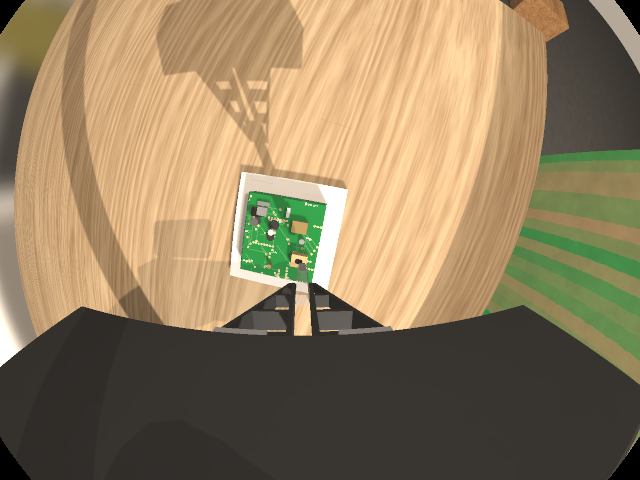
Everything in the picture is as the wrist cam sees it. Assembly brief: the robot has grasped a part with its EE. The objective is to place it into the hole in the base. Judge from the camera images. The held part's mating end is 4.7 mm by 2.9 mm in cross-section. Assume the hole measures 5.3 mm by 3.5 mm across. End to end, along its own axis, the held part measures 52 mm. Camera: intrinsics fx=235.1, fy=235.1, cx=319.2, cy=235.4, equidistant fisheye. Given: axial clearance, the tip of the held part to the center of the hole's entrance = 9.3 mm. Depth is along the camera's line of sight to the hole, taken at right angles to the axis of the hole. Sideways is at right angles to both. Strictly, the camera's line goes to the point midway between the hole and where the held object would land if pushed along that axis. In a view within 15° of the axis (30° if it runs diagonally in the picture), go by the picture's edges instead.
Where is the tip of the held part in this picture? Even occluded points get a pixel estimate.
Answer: (302, 264)

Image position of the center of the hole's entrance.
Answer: (298, 261)

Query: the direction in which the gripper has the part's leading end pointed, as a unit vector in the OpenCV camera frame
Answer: [-0.07, -0.20, 0.98]

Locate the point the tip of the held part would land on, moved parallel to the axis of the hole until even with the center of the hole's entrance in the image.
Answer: (303, 260)

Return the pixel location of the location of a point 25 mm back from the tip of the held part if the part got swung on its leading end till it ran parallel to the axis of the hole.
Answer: (296, 278)

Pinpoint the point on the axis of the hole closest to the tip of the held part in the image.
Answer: (296, 265)

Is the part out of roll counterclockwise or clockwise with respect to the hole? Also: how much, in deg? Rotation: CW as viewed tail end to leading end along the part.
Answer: Can't tell exactly from this view: somewhere between 0° and 38° counterclockwise. I'd look again from closer, or from another side.

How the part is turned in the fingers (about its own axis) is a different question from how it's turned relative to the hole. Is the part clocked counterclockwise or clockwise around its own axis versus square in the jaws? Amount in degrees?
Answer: Can't tell exactly from this view: probably between 10° clockwise and 28° counterclockwise. I'd look again from closer, or from another side.

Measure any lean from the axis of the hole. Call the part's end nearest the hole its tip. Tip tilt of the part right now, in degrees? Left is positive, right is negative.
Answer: +7°

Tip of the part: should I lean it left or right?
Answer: Right.

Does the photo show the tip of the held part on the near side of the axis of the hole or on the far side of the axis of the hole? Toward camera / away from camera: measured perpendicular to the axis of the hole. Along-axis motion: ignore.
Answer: Near side

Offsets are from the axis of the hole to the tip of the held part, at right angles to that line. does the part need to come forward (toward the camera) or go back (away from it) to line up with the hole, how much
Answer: back, 2.3 mm

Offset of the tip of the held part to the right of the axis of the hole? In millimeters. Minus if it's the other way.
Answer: 3.2

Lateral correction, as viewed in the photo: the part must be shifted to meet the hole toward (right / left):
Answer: Left
